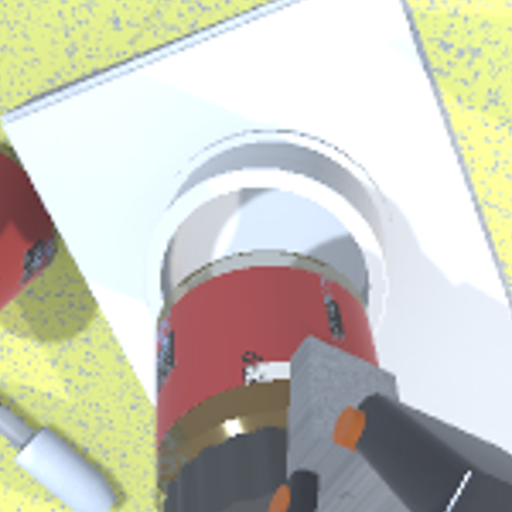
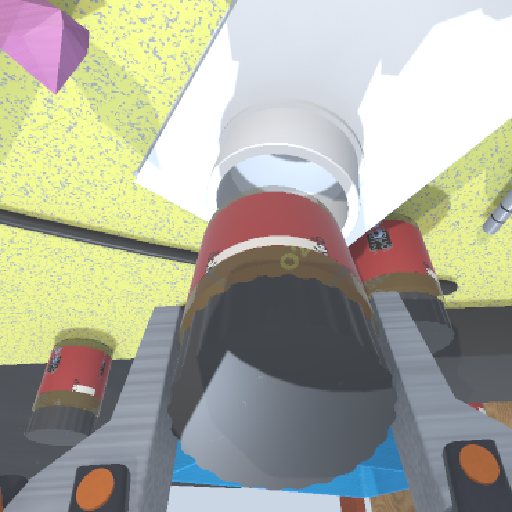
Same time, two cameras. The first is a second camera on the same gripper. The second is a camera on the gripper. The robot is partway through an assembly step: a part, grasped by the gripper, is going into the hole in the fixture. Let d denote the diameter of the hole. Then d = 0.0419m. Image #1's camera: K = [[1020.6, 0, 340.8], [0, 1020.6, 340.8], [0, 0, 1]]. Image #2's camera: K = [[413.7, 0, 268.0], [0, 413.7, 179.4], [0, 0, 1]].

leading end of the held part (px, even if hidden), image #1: x=262, y=327
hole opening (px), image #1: x=264, y=288
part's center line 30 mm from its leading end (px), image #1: x=276, y=450
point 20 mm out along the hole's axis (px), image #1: x=253, y=330
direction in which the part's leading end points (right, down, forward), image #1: [-0.13, -0.68, 0.72]
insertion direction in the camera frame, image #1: [0.03, -0.43, 0.90]
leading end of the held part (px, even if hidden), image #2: x=272, y=247
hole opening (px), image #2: x=281, y=208
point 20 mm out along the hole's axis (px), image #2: x=272, y=256
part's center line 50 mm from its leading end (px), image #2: x=282, y=397
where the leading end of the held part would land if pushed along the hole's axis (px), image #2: x=279, y=205
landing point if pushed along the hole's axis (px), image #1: x=271, y=290

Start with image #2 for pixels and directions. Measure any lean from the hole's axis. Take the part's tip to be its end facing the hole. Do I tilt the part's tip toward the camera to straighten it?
Yes.

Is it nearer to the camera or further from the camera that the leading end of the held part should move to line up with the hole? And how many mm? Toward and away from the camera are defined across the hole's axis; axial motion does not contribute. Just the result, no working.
further, 1.2 mm

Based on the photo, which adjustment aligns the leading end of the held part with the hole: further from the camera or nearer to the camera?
further

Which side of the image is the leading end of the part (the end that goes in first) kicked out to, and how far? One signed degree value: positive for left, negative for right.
7°

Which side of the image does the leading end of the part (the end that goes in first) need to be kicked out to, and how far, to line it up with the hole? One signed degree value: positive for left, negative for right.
-7°
